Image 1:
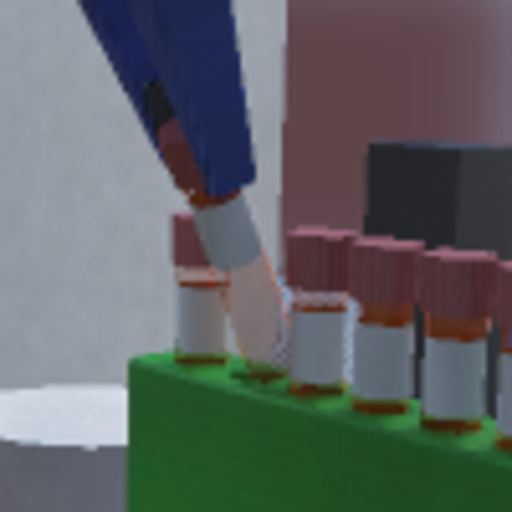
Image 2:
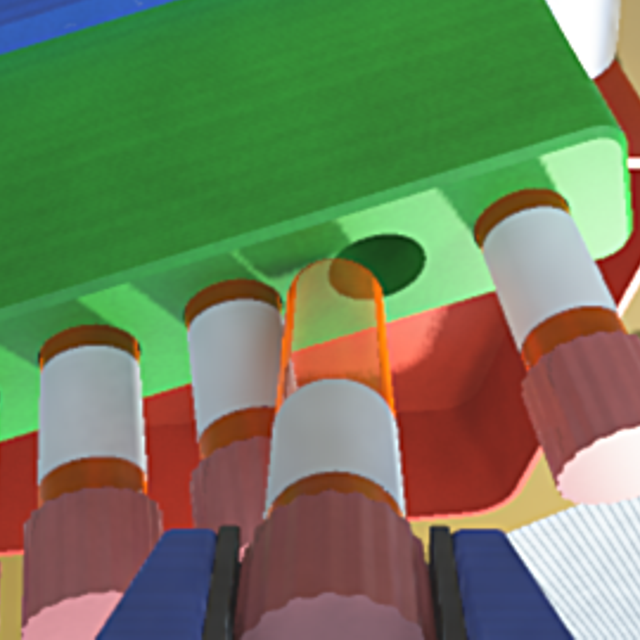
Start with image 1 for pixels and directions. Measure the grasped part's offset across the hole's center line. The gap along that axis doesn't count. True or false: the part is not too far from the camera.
True
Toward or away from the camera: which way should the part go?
Away from the camera
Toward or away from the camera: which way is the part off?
Toward the camera
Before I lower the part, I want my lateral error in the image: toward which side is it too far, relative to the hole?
The right.
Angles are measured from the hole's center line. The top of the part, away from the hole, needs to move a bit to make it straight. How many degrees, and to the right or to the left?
18° to the right
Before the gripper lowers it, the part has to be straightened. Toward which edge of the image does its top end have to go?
Right
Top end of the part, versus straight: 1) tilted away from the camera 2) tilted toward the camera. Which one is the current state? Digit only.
2
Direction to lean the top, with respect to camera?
Away from the camera.
